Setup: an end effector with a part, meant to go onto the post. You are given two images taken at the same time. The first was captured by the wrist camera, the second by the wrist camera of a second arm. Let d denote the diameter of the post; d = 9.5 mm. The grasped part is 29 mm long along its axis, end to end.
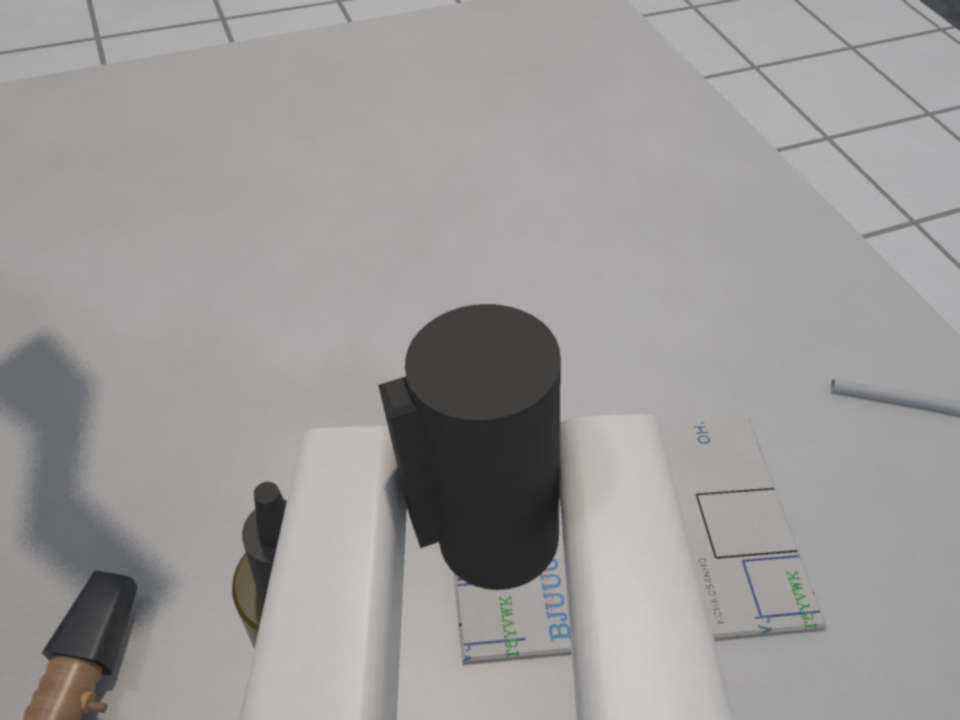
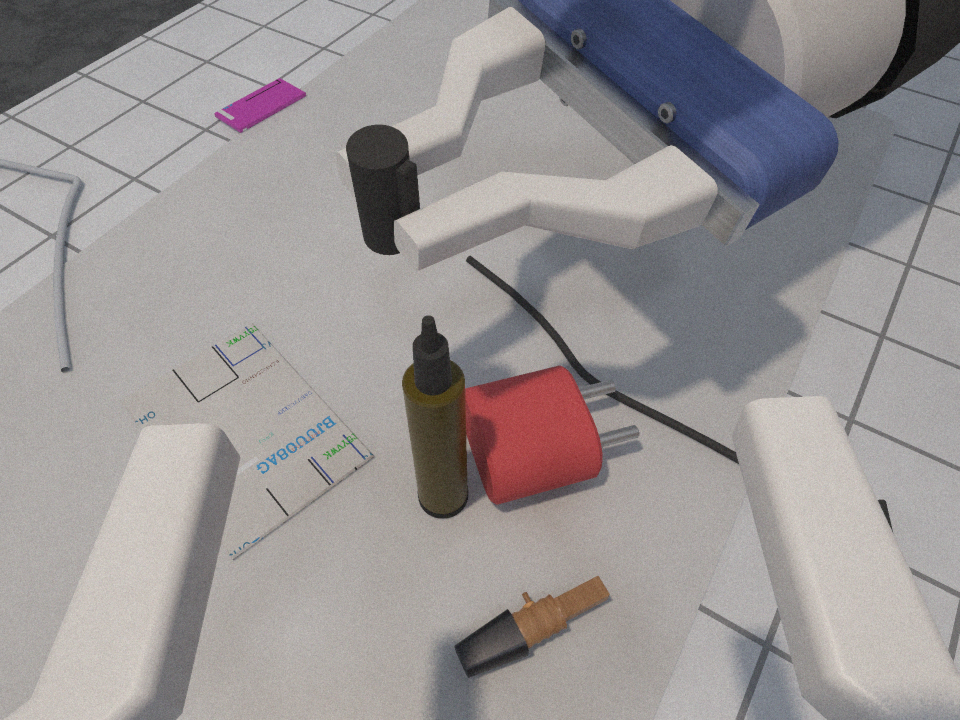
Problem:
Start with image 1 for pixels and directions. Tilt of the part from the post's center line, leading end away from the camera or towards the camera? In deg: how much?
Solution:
towards, 5°
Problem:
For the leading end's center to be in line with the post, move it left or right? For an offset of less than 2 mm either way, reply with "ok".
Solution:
left
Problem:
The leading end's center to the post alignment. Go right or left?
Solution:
left
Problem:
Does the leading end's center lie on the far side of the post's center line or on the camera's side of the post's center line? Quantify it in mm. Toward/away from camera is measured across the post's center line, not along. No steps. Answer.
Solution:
camera's side, 10.0 mm
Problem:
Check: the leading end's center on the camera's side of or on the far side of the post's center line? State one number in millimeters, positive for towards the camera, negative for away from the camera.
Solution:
10.0
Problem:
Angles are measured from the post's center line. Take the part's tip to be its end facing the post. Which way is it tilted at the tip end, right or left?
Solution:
right
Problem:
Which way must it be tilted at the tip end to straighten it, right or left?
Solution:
left
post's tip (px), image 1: (266, 492)
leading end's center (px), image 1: (498, 536)
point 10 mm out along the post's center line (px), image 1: (252, 444)
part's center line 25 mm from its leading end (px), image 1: (485, 387)
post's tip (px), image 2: (428, 320)
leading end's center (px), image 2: (390, 234)
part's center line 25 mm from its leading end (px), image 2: (379, 159)
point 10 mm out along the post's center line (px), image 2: (425, 289)
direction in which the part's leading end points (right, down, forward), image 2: [-0.02, 0.49, 0.87]
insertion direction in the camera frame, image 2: [0.00, 0.60, 0.80]
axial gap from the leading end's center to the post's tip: 2.7 mm
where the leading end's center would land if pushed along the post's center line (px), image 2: (391, 243)
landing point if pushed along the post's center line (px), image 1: (497, 547)
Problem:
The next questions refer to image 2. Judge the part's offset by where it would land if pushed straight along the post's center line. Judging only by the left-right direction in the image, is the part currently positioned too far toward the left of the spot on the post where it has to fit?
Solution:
Yes
